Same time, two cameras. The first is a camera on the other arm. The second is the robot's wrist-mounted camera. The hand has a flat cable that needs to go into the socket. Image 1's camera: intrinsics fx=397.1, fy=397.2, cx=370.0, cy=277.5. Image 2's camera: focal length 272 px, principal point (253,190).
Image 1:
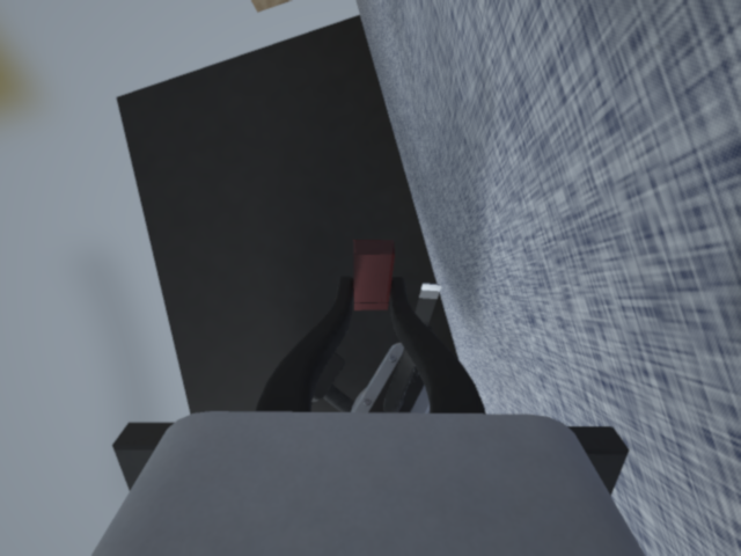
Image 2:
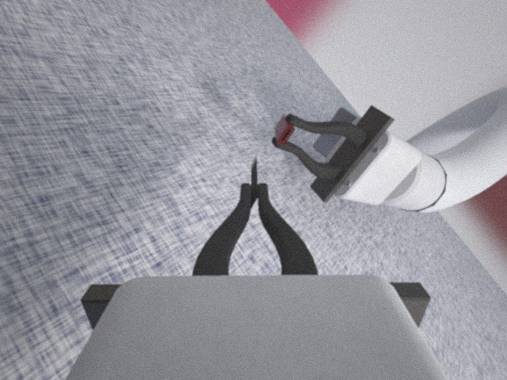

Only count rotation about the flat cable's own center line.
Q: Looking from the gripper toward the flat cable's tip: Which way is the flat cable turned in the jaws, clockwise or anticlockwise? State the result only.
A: Clockwise
